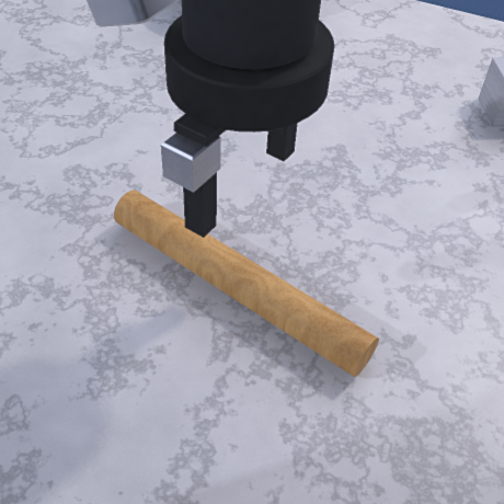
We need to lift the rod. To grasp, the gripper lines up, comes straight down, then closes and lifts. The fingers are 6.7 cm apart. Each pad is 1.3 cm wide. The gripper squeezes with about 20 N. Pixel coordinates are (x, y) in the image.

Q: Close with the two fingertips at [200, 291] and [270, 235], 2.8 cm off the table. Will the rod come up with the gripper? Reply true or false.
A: false
